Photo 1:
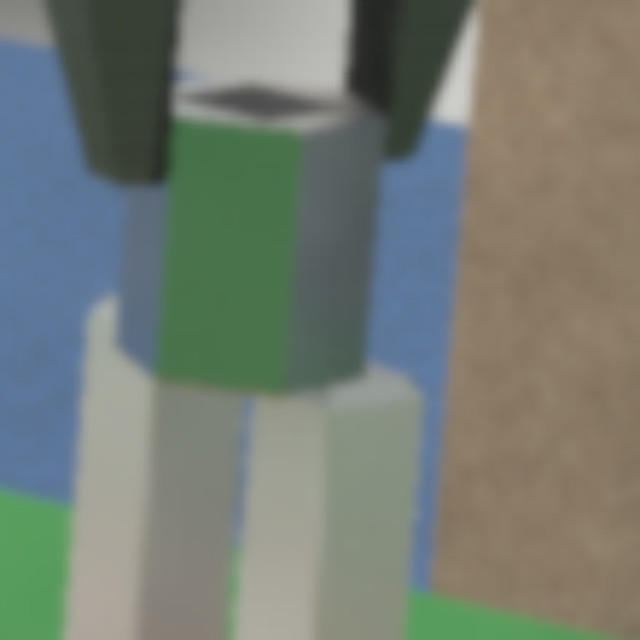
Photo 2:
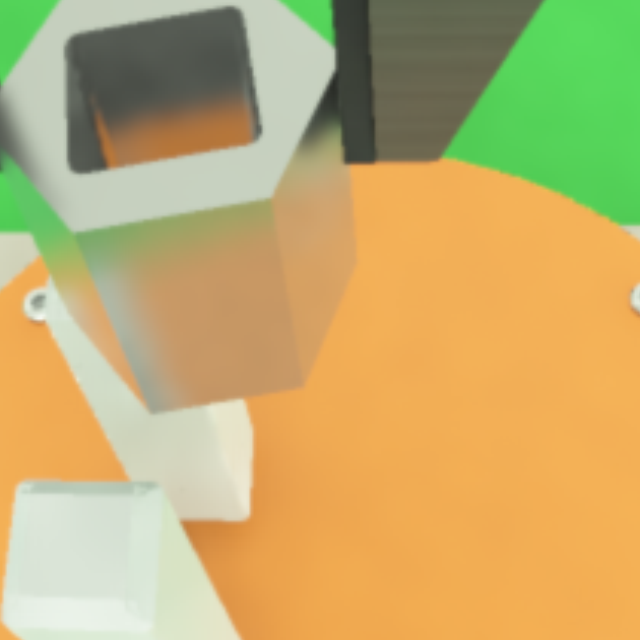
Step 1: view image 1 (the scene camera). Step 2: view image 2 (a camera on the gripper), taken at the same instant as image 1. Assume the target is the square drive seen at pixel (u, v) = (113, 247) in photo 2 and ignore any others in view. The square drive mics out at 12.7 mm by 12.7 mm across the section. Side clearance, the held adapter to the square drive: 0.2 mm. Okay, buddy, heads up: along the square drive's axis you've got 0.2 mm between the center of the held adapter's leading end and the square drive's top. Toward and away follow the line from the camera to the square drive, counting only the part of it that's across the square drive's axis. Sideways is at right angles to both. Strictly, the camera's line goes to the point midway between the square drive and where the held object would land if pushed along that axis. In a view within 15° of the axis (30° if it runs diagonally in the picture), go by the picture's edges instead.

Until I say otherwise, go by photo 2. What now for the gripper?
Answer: Twist the held adapter 11.0° clockwise, as seen from its tail end. Move the held adapter 7.1 mm left and 7.7 mm away from the camera. Then guide it straight on.
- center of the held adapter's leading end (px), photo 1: x=238, y=364
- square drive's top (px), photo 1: x=341, y=368
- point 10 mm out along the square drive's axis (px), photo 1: x=349, y=270
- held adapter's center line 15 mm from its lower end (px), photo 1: x=250, y=217
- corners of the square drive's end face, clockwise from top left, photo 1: x=267, y=360, x=347, y=350, x=414, y=375, x=334, y=386
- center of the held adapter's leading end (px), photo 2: x=212, y=289
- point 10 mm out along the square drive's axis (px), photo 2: x=88, y=180
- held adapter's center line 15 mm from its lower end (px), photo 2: x=184, y=186
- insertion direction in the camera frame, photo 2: [-0.01, 0.51, 0.86]
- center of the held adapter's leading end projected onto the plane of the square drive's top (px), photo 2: x=212, y=290
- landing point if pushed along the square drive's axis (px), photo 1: x=238, y=366
